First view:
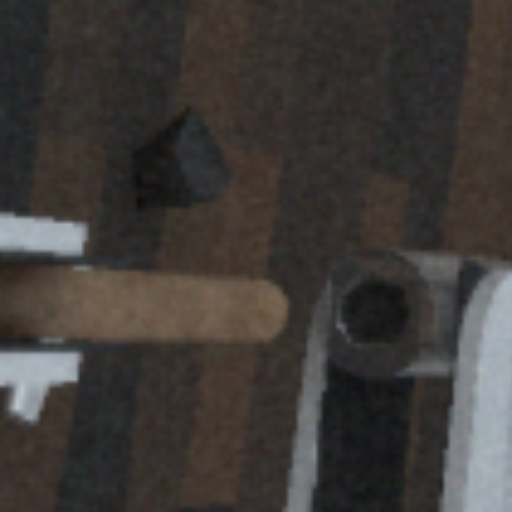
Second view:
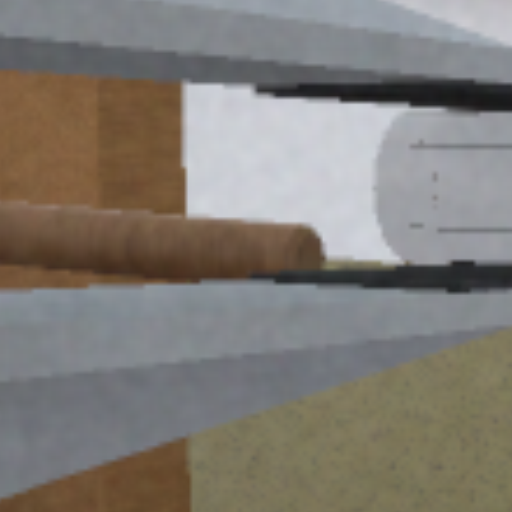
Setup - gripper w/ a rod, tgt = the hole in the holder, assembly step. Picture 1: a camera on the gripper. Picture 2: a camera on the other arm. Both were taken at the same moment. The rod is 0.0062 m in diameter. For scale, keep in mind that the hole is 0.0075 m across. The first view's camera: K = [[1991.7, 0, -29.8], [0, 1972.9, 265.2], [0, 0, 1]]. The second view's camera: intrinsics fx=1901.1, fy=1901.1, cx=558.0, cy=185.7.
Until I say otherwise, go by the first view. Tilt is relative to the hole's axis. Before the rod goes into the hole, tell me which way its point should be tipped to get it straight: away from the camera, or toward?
Toward
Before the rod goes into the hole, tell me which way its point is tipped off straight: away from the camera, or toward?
Away
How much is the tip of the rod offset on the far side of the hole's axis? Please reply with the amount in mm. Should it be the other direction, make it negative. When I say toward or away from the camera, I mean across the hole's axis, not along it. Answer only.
6.7
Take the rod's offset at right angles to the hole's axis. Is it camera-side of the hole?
No.
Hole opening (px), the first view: [372, 313]
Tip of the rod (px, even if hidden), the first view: [262, 310]
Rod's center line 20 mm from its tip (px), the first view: [162, 306]
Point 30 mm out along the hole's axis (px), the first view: [220, 308]
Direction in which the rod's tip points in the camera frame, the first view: [0.58, 0.04, 0.81]
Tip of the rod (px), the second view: [310, 259]
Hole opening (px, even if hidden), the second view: [413, 186]
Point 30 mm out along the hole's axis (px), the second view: [140, 183]
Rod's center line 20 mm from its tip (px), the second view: [134, 244]
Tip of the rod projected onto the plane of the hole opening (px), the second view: [412, 262]
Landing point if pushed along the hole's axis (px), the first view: [313, 312]
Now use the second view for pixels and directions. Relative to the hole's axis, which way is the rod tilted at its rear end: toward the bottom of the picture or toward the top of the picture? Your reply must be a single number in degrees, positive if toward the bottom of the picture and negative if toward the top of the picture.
-2.6
